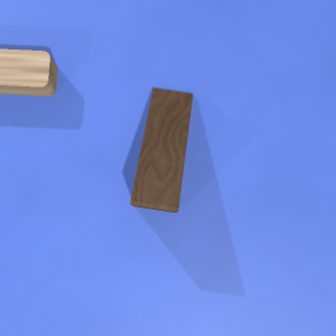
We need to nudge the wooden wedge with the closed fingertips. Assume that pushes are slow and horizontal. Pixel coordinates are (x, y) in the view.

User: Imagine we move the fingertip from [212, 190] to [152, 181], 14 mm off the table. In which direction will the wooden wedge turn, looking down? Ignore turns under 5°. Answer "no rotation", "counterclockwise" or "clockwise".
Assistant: clockwise
